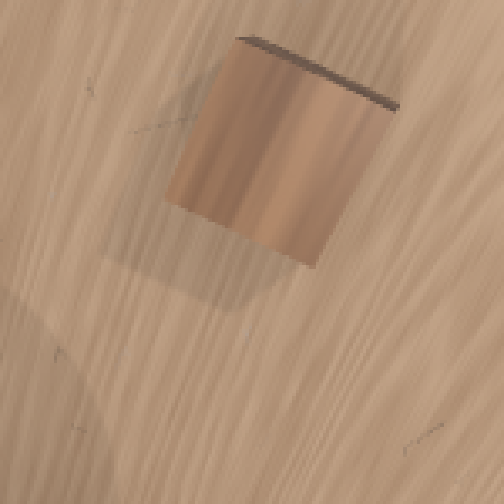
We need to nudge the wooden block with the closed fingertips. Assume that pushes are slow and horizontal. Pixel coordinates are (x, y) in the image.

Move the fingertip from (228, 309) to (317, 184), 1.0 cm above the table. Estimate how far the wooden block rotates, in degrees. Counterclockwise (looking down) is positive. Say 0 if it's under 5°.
35
